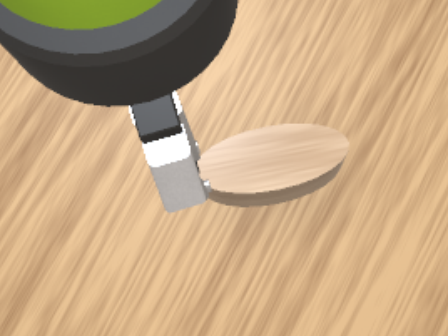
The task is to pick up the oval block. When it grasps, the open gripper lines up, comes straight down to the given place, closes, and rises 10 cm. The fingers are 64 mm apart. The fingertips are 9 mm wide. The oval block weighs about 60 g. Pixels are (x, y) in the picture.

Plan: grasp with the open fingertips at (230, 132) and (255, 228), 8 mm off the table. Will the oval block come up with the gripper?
Yes.
